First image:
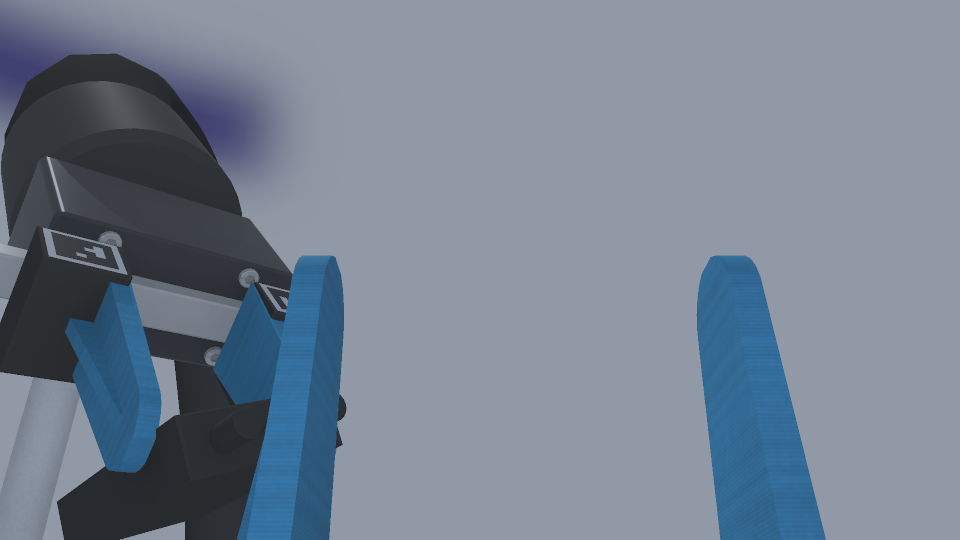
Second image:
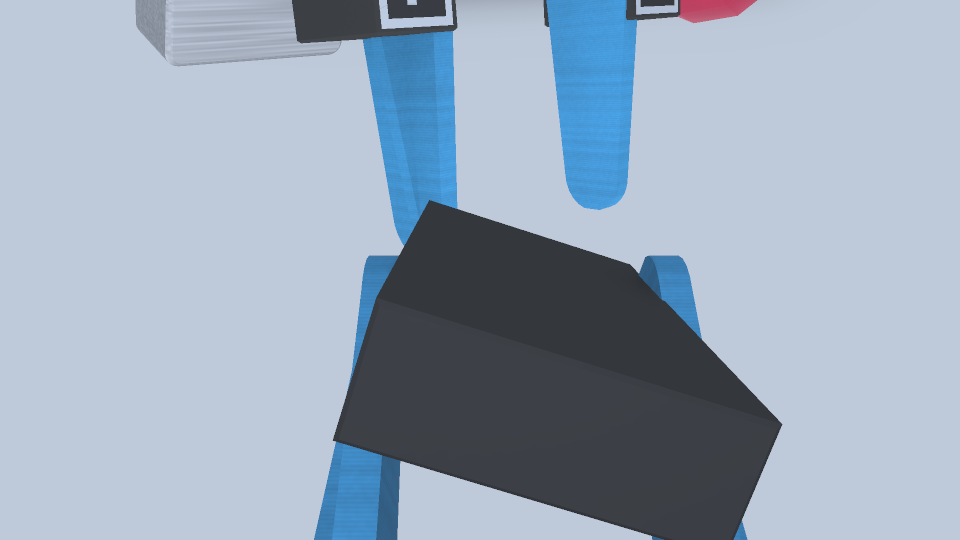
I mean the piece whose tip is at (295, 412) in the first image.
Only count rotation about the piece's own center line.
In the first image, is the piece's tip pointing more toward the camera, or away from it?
toward
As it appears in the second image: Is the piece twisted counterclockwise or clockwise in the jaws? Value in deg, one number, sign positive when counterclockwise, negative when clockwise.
-18
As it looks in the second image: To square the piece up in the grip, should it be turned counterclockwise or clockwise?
counterclockwise
